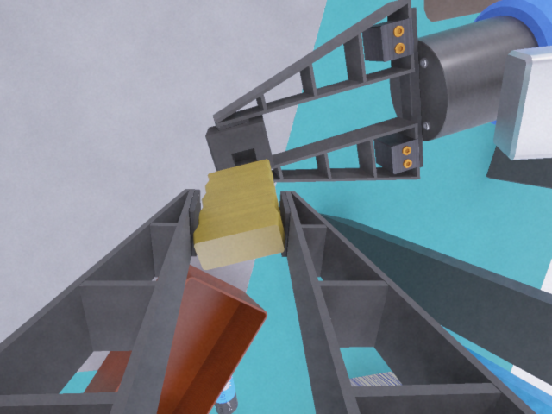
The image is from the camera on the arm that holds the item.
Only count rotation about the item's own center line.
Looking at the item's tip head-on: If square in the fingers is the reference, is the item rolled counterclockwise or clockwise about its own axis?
Clockwise

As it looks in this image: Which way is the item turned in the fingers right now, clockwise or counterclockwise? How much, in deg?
Counterclockwise, 16°

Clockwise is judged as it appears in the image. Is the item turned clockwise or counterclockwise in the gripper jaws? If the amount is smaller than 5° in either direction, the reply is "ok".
Counterclockwise
